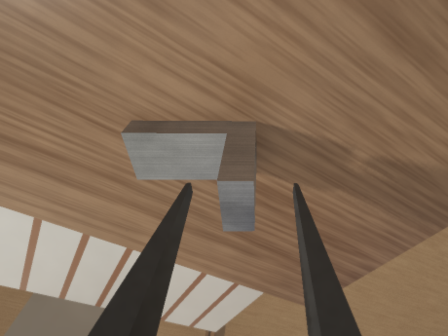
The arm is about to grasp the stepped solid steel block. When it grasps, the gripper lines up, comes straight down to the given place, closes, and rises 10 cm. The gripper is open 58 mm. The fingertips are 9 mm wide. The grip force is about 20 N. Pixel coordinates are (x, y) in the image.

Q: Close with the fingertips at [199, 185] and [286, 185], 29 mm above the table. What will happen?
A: It's held firmly, and lifts cleanly.
